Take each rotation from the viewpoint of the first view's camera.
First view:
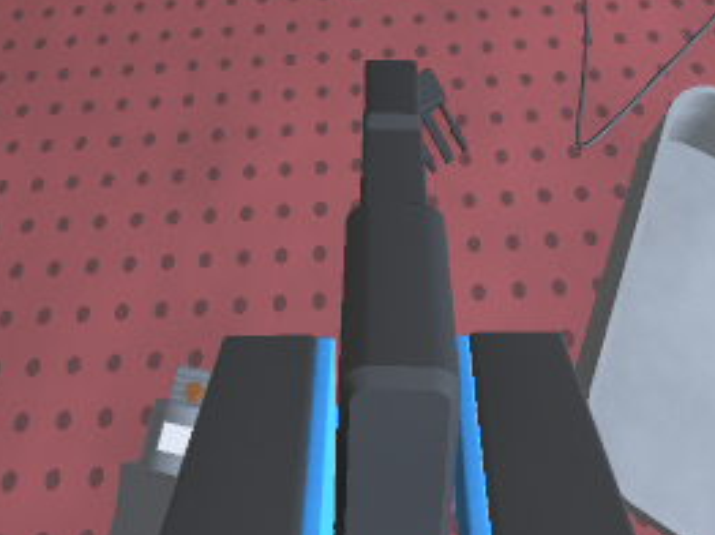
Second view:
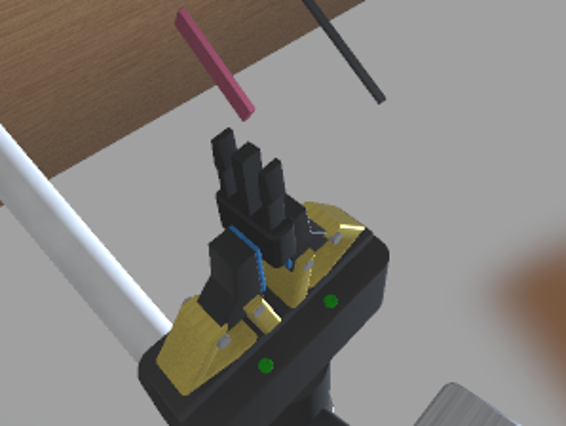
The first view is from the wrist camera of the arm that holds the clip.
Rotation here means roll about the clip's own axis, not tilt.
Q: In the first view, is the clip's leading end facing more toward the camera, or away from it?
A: Away
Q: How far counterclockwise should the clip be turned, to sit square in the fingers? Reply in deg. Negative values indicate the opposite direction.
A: 3
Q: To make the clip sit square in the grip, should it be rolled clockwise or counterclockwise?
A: Counterclockwise
